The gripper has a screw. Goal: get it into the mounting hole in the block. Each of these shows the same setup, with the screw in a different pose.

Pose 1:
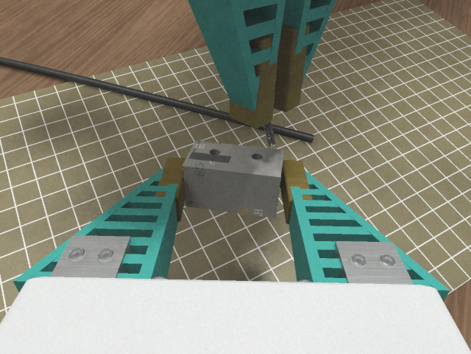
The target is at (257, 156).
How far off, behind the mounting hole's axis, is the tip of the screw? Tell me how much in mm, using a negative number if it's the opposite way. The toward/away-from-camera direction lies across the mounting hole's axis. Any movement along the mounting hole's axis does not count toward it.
-3.9
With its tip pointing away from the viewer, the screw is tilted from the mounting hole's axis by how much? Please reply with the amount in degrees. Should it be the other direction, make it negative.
-5
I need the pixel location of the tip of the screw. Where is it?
(272, 144)

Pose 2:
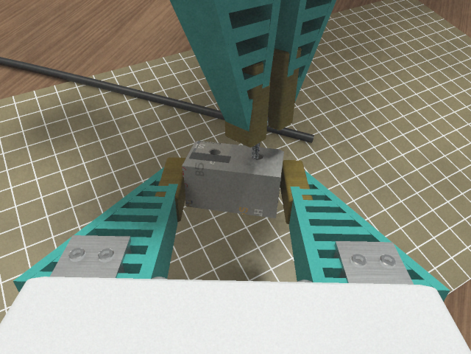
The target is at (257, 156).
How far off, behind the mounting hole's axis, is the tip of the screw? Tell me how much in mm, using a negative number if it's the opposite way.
-1.0
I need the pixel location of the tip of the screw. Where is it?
(255, 156)
